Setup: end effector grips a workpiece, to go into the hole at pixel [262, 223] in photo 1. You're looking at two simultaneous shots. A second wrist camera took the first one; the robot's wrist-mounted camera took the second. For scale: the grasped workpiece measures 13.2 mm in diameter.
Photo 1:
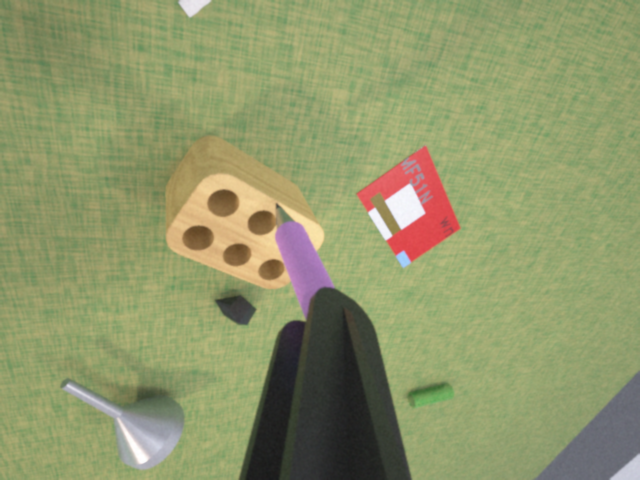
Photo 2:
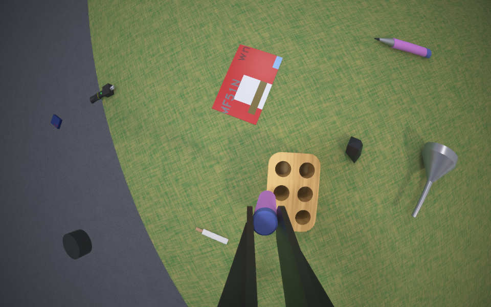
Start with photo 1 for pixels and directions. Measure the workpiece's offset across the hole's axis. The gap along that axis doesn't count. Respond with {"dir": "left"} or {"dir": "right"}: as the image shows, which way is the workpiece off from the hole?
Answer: {"dir": "right"}
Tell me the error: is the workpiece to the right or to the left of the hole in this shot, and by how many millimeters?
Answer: To the right, 10 millimeters
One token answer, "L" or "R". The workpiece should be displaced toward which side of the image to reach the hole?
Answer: L
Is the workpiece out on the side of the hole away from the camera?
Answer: No
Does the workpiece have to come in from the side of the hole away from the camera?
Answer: No
